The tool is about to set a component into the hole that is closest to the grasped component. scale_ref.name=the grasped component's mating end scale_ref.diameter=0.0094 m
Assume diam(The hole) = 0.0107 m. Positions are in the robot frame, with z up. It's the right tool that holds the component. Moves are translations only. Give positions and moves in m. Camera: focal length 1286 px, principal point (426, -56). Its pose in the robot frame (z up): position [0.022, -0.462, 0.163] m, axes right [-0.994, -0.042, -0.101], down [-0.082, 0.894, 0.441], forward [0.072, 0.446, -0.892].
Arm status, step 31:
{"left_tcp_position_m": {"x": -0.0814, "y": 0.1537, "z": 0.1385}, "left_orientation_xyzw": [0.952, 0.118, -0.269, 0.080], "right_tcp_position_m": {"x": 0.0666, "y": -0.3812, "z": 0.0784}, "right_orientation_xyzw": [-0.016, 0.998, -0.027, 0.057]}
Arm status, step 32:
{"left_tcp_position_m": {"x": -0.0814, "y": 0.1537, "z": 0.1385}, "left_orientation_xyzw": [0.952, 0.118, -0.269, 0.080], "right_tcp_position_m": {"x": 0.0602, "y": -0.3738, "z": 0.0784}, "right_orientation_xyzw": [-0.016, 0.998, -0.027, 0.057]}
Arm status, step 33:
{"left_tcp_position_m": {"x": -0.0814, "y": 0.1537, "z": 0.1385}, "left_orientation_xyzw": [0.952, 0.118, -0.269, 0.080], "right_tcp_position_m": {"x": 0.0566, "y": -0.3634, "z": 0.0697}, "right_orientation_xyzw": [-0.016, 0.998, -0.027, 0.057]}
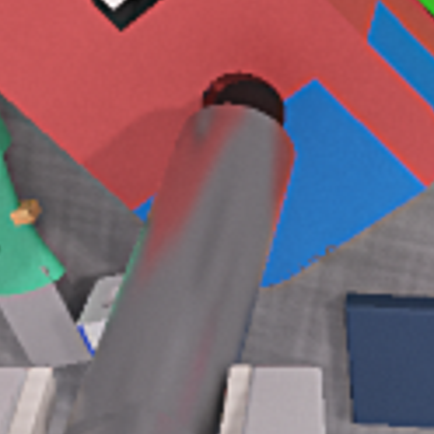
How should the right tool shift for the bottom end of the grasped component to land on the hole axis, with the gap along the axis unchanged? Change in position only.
{"x": 0.0015, "y": 0.0018, "z": 0.0000}

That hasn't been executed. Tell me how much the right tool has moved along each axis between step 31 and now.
{"x": -0.0100, "y": 0.0178, "z": -0.0087}
